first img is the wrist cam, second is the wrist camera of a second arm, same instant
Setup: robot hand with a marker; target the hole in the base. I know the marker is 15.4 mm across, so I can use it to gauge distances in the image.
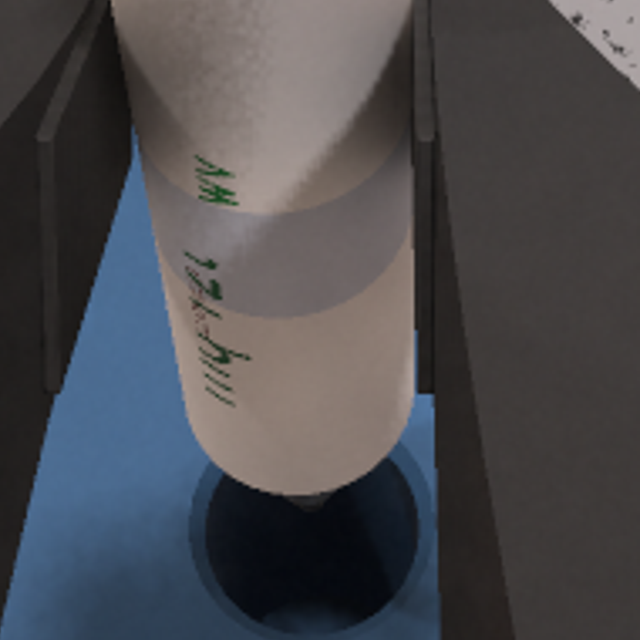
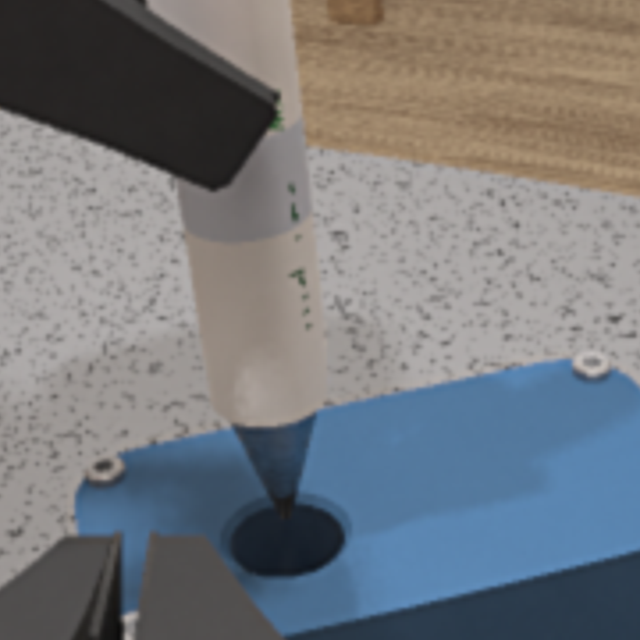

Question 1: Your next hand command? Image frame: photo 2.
It's lined up and straight, so slide it straight in.
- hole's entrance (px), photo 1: (311, 522)
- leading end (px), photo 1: (310, 502)
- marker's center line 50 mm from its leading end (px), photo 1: (278, 157)
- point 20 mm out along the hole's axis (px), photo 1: (303, 408)
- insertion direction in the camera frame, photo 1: [0.00, 0.63, 0.78]
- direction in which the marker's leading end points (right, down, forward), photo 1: [0.01, 0.63, 0.78]
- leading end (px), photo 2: (285, 515)
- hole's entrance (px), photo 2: (286, 533)
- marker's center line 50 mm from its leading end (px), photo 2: (242, 177)
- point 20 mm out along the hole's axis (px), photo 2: (270, 414)
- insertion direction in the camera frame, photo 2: [0.13, 0.81, 0.57]
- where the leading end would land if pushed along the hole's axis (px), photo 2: (288, 533)
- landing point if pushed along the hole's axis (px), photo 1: (311, 518)
